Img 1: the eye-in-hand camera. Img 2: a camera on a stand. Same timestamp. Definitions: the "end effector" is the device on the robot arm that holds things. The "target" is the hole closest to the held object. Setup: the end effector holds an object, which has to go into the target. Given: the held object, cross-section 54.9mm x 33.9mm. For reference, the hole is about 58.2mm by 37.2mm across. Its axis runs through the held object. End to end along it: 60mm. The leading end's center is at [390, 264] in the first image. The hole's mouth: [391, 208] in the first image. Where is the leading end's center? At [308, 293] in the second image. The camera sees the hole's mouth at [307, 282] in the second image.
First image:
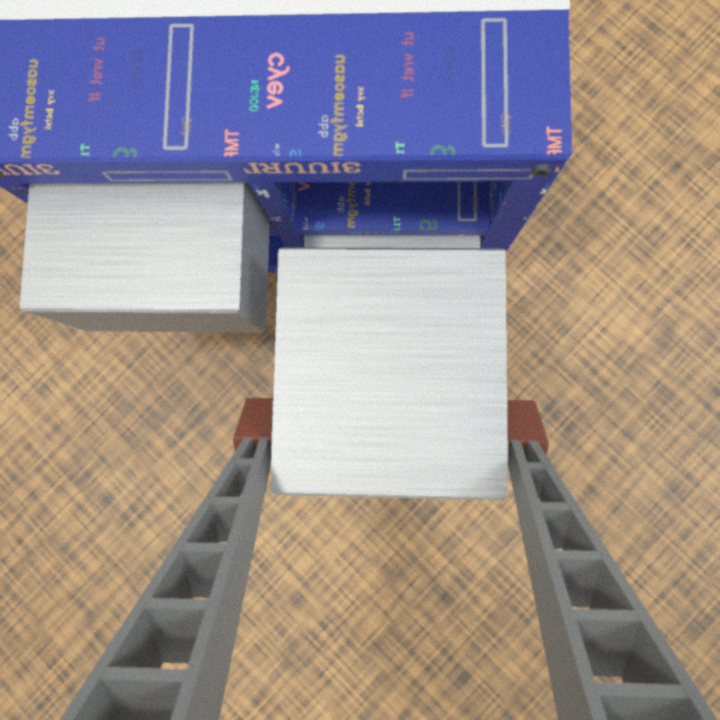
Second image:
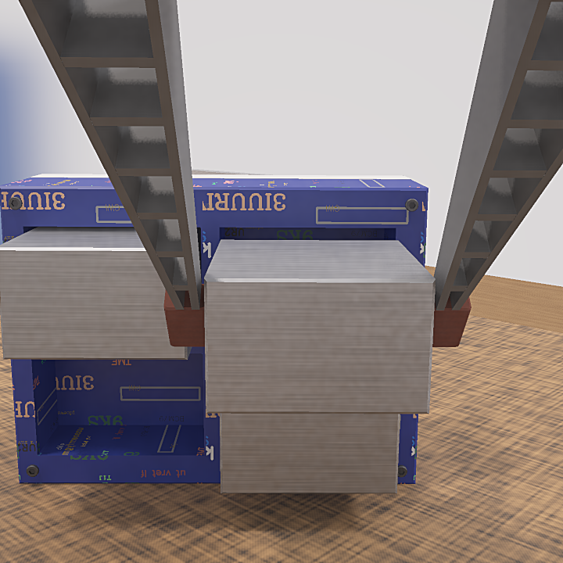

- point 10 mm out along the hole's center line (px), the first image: [391, 243]
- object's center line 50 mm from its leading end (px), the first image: [388, 452]
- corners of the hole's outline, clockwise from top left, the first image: [273, 182], [513, 181], [489, 229], [295, 229]
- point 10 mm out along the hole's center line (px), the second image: [308, 289]
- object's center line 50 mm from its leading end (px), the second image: [316, 337]
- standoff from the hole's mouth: 15.8 mm
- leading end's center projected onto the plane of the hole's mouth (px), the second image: [306, 282]
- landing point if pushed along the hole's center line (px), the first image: [391, 207]
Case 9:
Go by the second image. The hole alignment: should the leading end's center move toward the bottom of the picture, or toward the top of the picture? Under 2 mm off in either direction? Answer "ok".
ok
